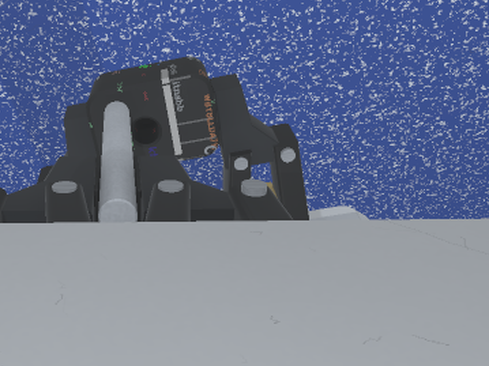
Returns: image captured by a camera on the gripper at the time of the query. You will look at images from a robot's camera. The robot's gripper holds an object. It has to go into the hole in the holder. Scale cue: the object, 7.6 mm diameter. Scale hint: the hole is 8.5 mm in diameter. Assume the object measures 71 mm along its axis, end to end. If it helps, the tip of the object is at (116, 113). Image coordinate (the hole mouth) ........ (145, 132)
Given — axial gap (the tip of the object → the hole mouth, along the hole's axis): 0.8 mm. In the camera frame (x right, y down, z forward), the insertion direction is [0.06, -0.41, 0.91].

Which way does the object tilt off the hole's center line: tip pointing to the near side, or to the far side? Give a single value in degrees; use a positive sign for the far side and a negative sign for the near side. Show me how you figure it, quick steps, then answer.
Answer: If it were straight, the object would be seen about 17° from end-on
It's seen about 16° from end-on
Its back end leans 17 - 16 = 1° to the near side, so its tip points to the far side
So: 1

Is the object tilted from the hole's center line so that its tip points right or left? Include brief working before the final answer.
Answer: Tip at (116, 113)
50 mm back along its center line: (117, 175)
If it were straight, that would be at (105, 178)
The difference has a component of 11.6 px right
At about 4.45 px/mm, that's 11.6 / 4.45 = 2.6 mm
Its back end leans asin(2.6 / 50) = 3° that way, so its tip points left
So: Left

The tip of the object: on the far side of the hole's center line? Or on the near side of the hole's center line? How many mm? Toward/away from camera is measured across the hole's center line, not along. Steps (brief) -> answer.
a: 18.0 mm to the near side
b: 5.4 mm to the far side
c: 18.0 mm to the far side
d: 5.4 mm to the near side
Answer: Tip at (116, 113), hole at (145, 132)
Gap along the axis ≈ 0.8 mm
Pushed straight in, it lands at (116, 112)
Its miss has a component of 16.9 px to the near side
Scale that way ≈ 3.15 px/mm
Offset = 16.9 / 3.15 = 5.4 mm
So: d
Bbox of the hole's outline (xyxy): [131, 118, 159, 145]
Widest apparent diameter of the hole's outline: 28 px
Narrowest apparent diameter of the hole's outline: 26 px
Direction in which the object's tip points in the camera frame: [0.00, -0.39, 0.92]
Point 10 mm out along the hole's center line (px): (145, 143)
